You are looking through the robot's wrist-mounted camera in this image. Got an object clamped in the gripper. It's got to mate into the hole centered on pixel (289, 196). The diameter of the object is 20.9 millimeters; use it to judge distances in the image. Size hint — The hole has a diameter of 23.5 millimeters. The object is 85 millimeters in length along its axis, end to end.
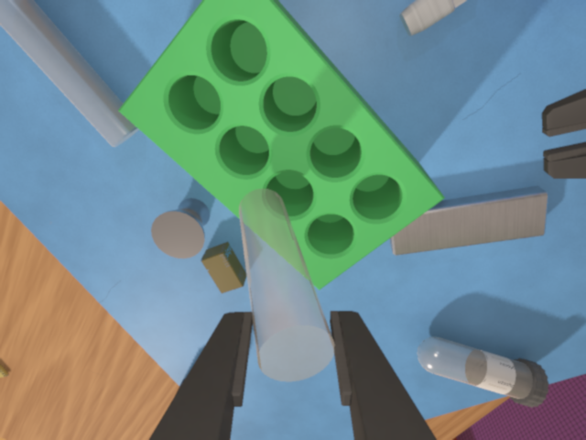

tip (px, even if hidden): (261, 208)
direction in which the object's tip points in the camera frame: [-0.18, -0.48, 0.86]
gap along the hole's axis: 11.1 mm
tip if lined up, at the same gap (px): (287, 205)
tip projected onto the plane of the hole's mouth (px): (264, 198)
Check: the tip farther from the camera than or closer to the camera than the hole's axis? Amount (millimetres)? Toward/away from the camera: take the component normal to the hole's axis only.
farther, 4.9 mm
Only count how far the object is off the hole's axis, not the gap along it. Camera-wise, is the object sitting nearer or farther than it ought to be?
farther
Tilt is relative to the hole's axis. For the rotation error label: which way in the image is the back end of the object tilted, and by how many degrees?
Right, 15°
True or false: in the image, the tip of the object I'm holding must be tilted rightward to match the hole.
True
